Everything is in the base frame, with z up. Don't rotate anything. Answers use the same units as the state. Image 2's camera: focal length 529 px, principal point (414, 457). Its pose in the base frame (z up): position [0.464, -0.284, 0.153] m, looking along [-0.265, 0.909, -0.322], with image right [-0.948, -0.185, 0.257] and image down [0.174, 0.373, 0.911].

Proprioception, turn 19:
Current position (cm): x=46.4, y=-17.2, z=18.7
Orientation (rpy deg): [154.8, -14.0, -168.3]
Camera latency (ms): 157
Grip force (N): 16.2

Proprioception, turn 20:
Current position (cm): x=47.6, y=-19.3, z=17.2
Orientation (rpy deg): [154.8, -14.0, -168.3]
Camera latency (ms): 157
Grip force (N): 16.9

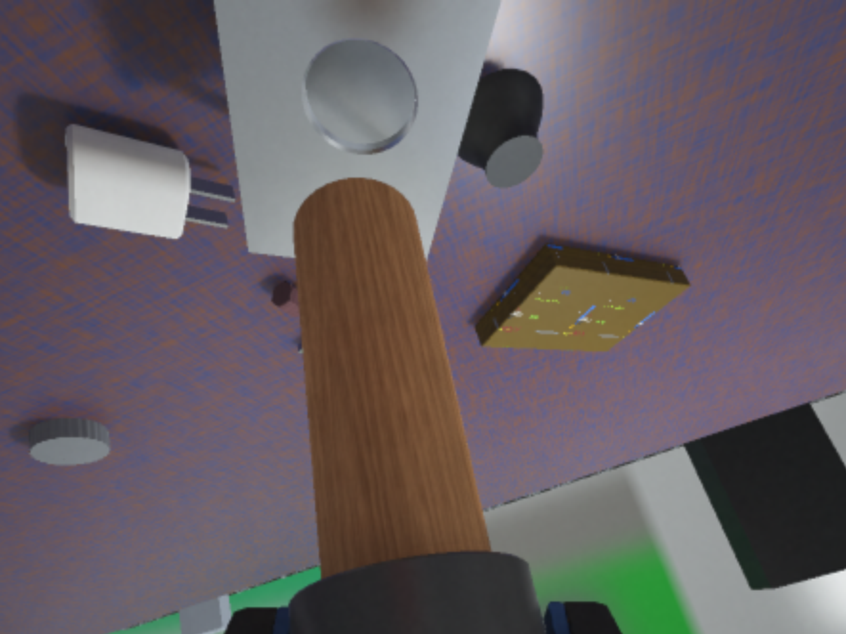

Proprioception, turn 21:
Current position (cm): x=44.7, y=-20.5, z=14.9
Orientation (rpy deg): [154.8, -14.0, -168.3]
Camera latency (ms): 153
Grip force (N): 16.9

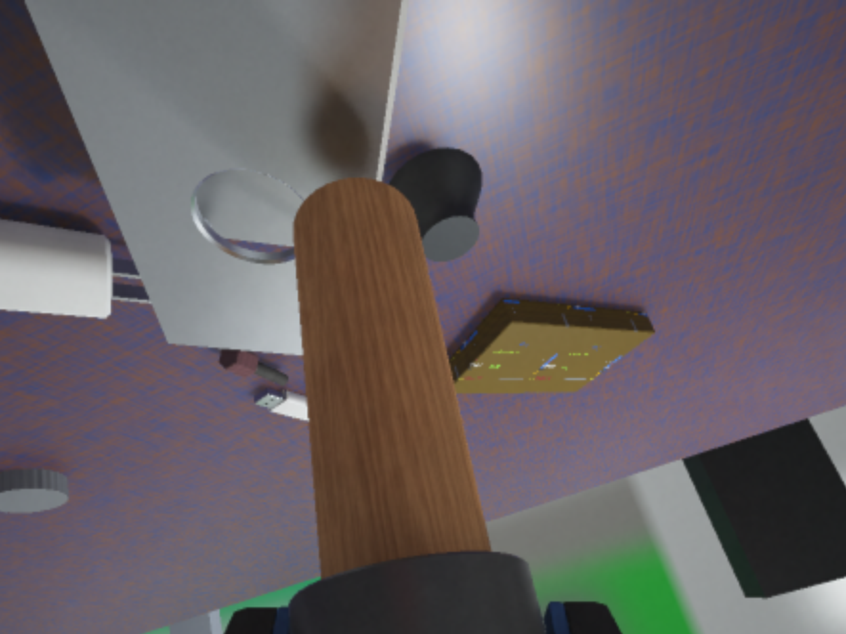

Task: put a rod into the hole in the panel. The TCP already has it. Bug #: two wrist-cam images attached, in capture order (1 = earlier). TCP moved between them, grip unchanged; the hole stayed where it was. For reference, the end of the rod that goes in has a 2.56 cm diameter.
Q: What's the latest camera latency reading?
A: 153 ms
